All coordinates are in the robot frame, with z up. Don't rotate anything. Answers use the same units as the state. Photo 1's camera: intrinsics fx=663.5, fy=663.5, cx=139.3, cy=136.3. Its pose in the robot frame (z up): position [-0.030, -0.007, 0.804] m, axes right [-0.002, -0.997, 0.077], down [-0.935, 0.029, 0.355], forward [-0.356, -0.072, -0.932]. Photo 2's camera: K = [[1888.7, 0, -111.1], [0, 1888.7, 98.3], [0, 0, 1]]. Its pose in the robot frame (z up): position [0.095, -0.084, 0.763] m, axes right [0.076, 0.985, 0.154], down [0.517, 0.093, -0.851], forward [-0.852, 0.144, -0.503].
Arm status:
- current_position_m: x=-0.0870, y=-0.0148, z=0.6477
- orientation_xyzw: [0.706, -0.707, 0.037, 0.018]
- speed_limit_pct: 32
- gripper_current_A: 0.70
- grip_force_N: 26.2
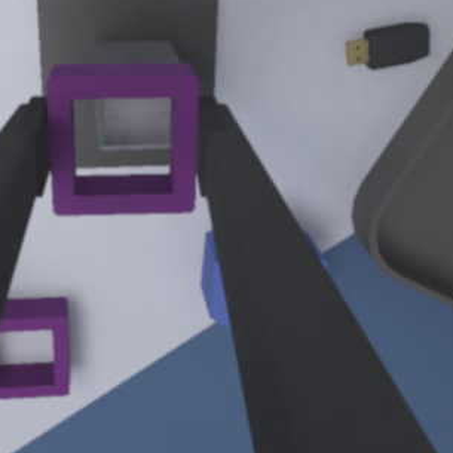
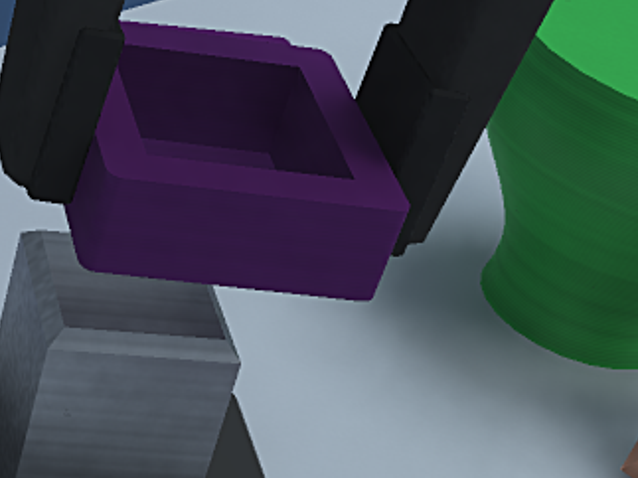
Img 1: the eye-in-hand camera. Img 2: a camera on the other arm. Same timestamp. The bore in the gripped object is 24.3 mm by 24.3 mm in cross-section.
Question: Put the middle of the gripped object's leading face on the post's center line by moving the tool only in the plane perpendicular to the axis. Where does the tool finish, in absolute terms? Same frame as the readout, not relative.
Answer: x=-0.0864, y=-0.0203, z=0.6477
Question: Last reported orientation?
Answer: [0.706, -0.707, 0.037, 0.018]
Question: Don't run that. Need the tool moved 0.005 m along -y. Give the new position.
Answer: x=-0.0870, y=-0.0198, z=0.6477
